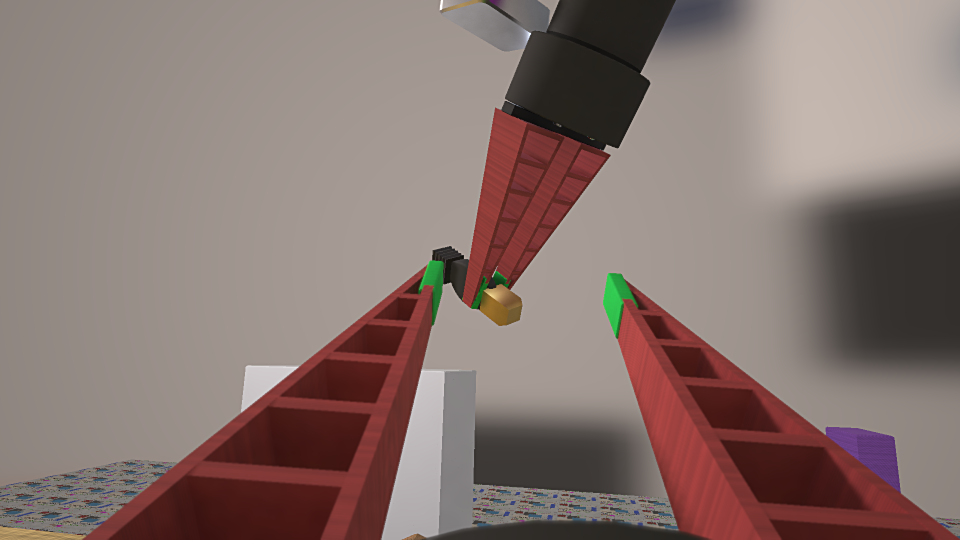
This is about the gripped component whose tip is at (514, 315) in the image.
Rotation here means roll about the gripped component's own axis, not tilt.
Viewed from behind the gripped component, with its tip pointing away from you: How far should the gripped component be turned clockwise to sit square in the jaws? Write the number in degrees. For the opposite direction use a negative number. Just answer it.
-17
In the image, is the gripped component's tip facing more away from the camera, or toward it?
Toward
